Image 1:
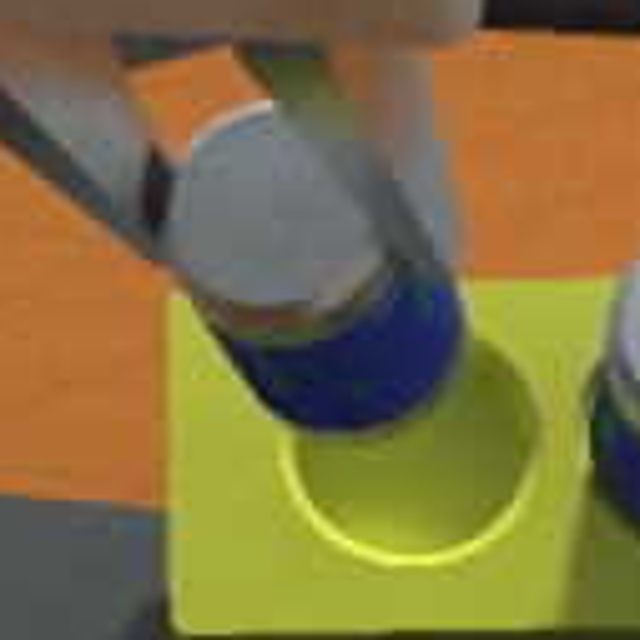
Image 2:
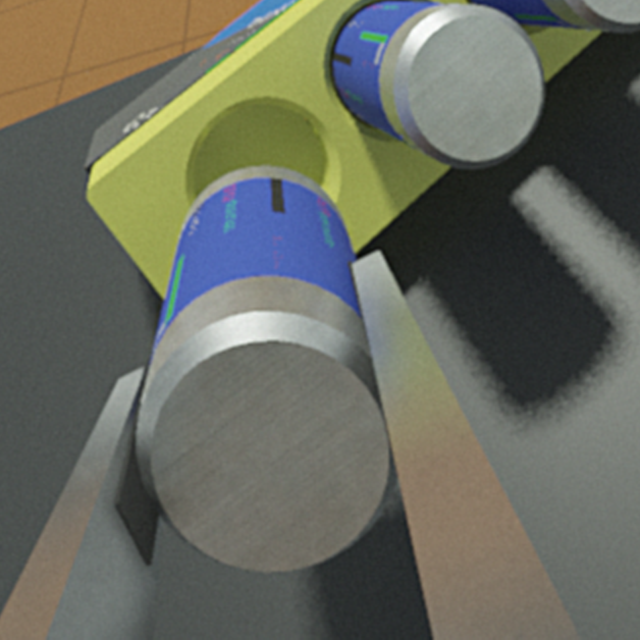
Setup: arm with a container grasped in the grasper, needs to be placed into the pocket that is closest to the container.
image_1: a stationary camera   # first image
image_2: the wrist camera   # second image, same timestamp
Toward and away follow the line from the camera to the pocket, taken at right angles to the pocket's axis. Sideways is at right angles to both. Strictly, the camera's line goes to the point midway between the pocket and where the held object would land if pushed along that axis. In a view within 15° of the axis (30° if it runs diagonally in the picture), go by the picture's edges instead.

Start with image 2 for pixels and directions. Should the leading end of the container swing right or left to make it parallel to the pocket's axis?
left
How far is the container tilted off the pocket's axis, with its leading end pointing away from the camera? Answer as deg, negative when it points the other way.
-1
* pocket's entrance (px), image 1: (410, 440)
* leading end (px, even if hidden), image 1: (357, 342)
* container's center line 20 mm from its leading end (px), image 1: (324, 289)
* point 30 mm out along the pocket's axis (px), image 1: (410, 364)
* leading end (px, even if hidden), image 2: (264, 245)
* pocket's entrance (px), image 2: (264, 176)
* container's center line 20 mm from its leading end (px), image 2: (265, 308)
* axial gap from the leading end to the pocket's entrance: 34.8 mm
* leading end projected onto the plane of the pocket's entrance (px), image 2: (237, 191)
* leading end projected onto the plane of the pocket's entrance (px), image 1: (360, 431)
